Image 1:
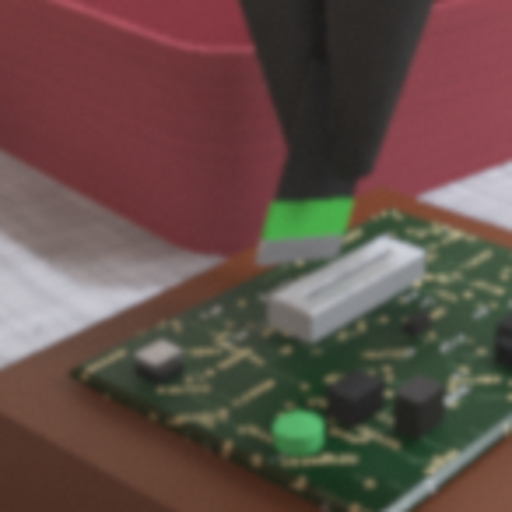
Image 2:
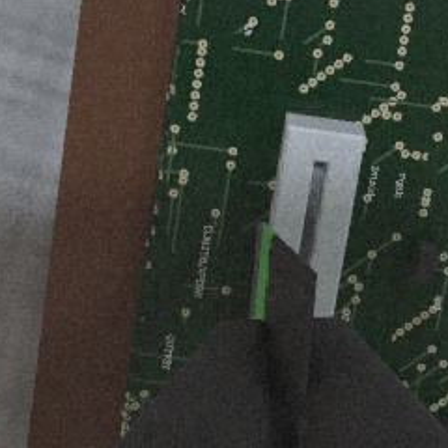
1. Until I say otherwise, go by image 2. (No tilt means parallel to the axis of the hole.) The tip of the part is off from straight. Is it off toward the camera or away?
away
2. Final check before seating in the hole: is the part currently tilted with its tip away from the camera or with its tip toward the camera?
It is tilted with its tip 16° away from the camera.
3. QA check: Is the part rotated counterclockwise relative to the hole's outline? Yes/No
Yes
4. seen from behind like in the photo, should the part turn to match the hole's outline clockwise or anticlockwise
clockwise
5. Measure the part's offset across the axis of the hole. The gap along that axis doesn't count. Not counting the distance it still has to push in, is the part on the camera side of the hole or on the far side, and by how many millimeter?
On the far side, 6.2 mm.
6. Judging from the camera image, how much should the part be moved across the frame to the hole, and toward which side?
6.1 mm toward the right
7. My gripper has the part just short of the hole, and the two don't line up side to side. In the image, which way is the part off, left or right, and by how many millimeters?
Left, 6.1 mm
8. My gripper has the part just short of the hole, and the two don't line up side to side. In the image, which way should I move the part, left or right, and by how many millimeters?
Right, 6.1 mm
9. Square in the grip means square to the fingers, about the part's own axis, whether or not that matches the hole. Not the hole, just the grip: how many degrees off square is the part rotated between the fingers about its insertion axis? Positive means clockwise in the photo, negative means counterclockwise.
6°
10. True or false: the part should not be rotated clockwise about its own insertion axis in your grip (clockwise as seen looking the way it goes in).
True
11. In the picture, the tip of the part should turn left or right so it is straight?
right
